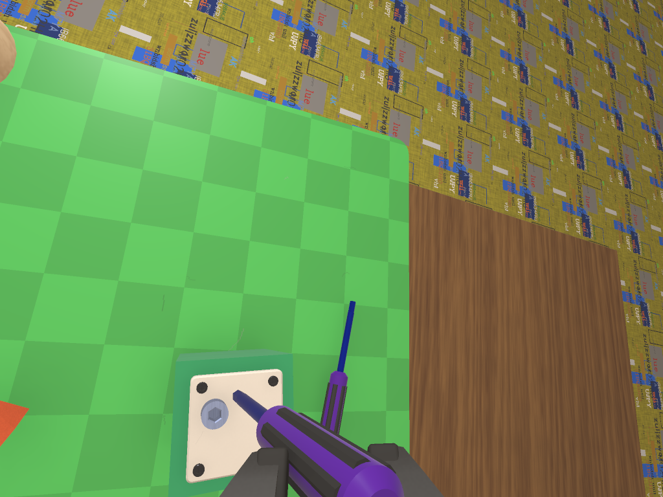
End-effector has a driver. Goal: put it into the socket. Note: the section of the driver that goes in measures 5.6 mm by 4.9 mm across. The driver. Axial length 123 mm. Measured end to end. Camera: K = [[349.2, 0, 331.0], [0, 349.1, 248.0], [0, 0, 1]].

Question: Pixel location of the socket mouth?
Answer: [215, 415]

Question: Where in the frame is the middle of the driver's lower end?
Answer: [237, 395]

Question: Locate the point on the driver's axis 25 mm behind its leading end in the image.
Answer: [250, 406]

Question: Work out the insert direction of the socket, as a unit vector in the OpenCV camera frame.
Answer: [-0.36, 0.23, 0.90]

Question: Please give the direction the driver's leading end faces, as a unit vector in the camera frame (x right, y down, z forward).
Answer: [-0.45, 0.19, 0.87]

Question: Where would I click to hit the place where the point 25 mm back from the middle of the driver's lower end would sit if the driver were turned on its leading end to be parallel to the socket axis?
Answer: [244, 404]

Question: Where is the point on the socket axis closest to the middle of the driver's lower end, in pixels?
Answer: [215, 415]

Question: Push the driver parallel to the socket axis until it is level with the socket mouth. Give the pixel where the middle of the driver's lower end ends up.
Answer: [237, 395]

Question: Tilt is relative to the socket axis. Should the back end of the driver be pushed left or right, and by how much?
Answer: Left, 5°

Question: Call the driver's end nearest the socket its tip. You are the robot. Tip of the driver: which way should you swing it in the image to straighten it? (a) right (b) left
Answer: a

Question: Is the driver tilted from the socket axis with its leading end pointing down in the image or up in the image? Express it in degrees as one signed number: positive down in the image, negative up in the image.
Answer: -2

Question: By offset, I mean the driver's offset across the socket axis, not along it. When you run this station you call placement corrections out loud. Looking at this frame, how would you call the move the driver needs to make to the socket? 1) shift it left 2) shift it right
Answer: 1

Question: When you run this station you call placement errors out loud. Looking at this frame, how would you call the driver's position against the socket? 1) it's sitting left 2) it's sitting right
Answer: 2

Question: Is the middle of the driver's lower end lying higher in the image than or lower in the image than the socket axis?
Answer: Higher

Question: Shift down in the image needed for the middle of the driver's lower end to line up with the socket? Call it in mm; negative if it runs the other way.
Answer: 8
